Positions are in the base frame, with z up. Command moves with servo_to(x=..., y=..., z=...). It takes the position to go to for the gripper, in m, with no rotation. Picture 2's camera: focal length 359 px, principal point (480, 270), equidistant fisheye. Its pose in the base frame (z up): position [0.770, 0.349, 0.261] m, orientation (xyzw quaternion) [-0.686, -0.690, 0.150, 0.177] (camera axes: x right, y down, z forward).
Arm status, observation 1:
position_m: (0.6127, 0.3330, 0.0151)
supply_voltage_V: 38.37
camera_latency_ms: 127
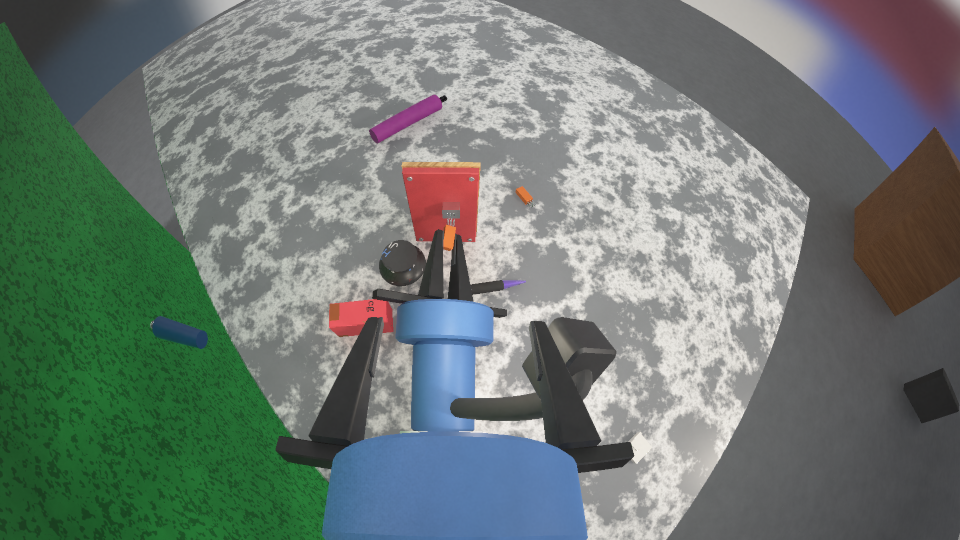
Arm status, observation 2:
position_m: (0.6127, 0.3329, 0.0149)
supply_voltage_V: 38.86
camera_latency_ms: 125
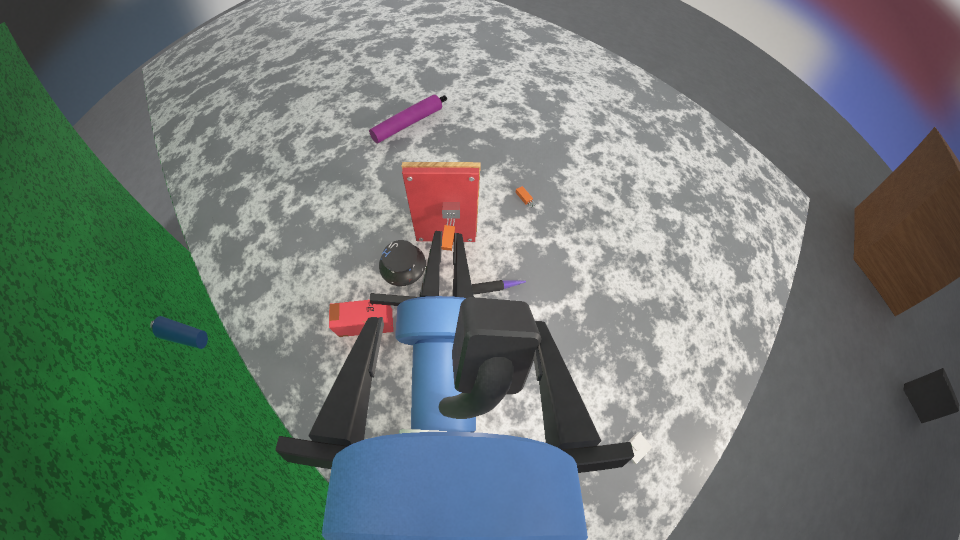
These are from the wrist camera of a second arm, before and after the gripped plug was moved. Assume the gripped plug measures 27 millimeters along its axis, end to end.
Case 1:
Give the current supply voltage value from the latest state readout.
38.86 V
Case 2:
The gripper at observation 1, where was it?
(0.6127, 0.3330, 0.0151)
